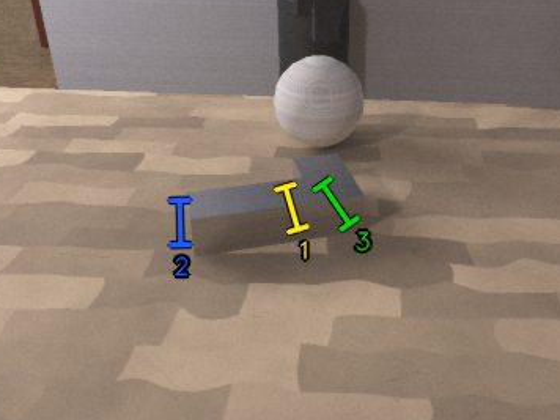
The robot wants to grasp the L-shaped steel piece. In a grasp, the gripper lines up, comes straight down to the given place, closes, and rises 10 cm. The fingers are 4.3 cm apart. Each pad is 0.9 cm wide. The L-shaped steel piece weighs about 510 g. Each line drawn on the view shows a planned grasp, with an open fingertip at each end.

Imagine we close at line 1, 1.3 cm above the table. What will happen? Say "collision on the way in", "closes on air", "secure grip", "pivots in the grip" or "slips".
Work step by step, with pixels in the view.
Open fingertips: [285, 187] and [298, 229]
Way in: clear.
The fingers overlap it by 0.8 cm from their tips.
Width at the pads: 2.7 cm
Once gripped, the pads press on it head-on.
Weight: about 510 g
Center of mass: [286, 205], 0.5 cm horizontally from the middle of where it's gripped
The pads can hold that.
Answer: secure grip
